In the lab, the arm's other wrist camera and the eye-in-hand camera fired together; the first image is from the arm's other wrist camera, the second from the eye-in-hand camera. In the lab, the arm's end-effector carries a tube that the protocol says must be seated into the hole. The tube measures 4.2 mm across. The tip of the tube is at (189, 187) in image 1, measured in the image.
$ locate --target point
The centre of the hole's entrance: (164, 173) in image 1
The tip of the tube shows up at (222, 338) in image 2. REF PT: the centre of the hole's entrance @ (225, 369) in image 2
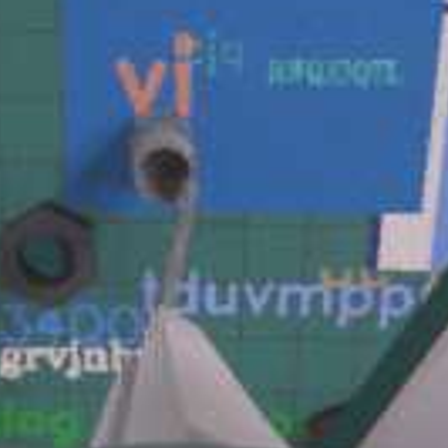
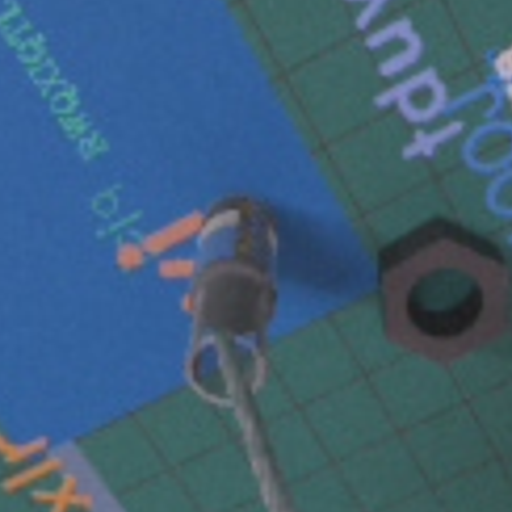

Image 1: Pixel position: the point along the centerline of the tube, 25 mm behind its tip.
(182, 221)

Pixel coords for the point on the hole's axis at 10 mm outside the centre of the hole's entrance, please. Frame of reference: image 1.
(165, 180)

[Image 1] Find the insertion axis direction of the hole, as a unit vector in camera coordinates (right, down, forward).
[0.02, -0.34, 0.94]

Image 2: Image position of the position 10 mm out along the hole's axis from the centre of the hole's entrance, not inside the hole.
(222, 393)

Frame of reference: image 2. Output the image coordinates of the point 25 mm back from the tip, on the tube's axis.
(243, 398)

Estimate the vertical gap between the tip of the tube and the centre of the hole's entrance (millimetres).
0.6

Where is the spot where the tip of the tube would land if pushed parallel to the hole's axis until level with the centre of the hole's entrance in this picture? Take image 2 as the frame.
(222, 337)

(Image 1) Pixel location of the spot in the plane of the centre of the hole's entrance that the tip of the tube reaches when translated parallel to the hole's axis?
(189, 186)

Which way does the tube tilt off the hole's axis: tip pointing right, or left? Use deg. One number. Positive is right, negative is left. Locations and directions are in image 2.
-12

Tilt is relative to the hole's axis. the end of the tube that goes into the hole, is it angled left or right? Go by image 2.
left

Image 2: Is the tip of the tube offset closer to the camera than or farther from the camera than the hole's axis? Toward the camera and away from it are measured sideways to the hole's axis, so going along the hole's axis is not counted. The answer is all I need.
Closer

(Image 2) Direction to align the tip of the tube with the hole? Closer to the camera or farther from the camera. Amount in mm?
7.3 mm farther
